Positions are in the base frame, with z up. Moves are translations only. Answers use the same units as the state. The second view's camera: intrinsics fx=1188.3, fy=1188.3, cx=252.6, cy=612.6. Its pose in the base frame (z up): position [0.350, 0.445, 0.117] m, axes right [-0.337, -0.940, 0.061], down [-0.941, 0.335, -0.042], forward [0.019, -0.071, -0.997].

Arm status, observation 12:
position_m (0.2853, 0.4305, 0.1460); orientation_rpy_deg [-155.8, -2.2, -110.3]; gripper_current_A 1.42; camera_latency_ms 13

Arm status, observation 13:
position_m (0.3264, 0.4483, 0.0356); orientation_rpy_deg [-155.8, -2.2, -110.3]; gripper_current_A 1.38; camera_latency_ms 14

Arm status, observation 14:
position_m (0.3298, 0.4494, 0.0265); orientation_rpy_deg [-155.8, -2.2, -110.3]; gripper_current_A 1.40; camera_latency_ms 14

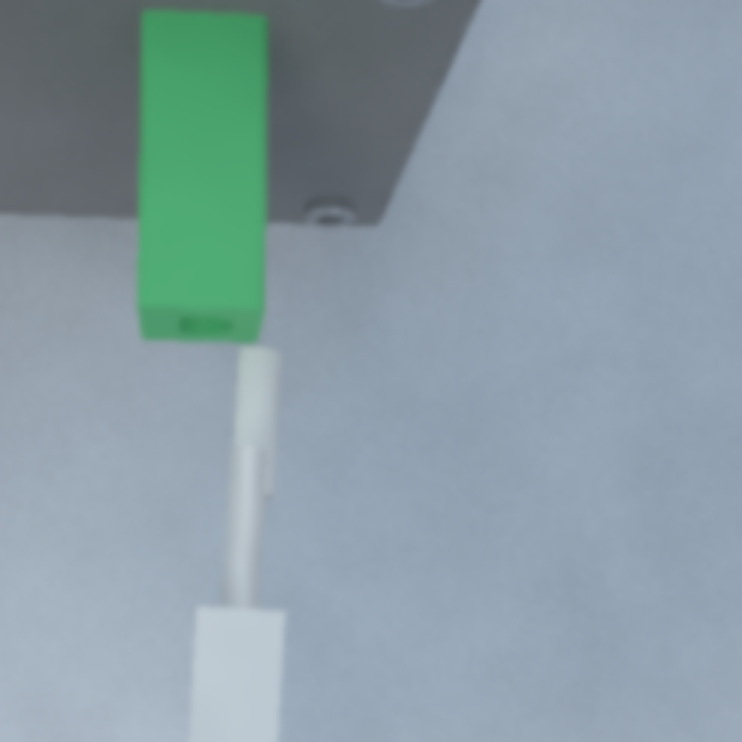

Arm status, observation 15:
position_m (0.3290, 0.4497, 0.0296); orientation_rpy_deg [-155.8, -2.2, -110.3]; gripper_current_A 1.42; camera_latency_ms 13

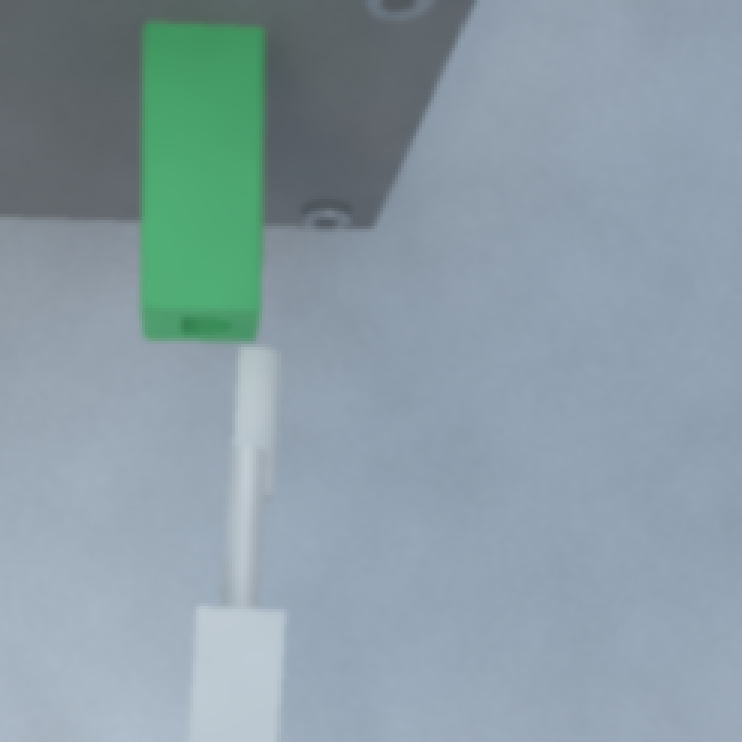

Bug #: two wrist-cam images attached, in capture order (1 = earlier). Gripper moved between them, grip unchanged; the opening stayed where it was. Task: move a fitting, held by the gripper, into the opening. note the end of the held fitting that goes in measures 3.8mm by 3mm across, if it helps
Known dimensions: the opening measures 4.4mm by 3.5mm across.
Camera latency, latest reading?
13 ms
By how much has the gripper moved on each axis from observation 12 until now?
(0.0437, 0.0192, -0.1164)
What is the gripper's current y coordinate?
0.4497 m
